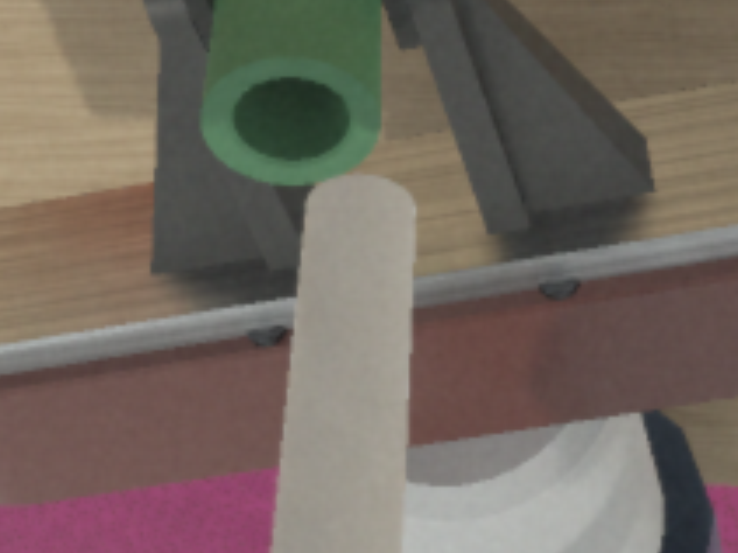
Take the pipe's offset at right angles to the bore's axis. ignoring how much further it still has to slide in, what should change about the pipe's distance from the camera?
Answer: make it farther

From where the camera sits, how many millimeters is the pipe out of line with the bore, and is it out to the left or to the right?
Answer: 6.2 mm, to the right

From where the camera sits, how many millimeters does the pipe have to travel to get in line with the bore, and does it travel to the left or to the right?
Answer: 6.2 mm, to the left

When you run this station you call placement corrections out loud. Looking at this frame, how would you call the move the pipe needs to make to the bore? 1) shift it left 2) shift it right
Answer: 1

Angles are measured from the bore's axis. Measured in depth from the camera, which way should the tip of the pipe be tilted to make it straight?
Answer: Away from the camera

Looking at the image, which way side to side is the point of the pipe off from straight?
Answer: Right
